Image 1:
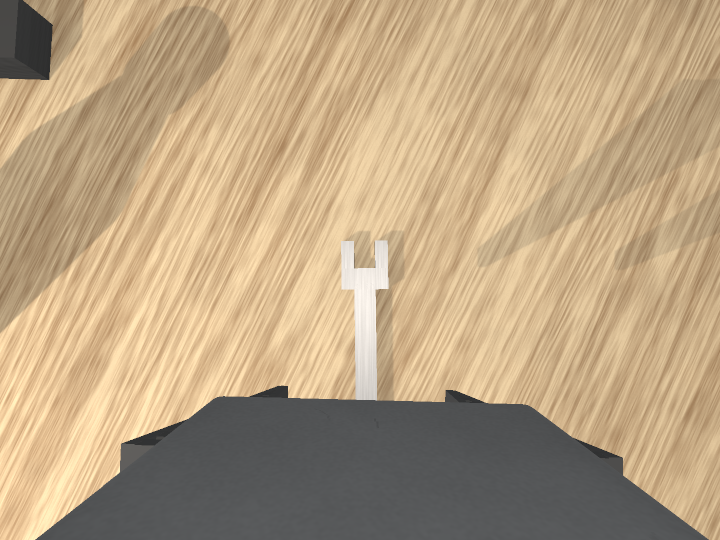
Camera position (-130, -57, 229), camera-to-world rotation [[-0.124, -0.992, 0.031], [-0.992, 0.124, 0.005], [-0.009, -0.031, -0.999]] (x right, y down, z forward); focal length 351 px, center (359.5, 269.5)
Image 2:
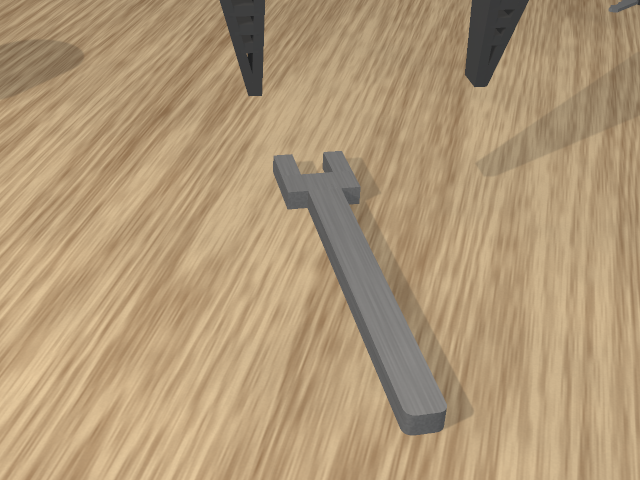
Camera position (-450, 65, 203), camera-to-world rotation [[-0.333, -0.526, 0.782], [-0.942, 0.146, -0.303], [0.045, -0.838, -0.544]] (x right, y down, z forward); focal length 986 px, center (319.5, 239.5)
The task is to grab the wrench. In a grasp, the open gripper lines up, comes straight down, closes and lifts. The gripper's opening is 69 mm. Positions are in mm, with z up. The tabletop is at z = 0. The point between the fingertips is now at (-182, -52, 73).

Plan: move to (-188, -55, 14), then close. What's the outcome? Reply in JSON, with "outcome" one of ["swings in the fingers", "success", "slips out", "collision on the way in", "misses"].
{"outcome": "misses"}

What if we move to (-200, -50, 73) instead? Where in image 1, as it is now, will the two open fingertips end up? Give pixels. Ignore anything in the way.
(288, 439) and (446, 443)

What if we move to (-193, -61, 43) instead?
(321, 397) and (452, 400)
